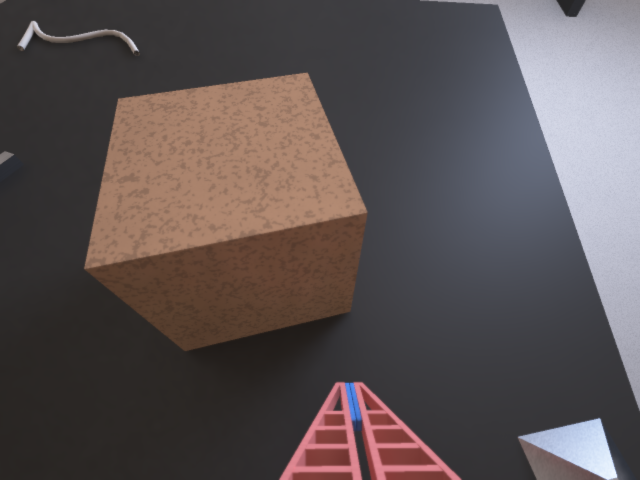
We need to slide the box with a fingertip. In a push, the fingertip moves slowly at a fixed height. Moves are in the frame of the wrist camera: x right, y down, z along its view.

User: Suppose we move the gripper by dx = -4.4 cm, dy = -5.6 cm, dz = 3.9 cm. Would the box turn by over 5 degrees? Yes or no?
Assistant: No

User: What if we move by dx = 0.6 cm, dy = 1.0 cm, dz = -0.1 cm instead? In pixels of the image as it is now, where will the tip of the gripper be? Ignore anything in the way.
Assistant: (364, 412)

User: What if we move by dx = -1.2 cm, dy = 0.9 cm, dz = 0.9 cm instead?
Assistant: (320, 399)

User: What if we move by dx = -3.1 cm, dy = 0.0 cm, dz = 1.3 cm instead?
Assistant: (279, 374)
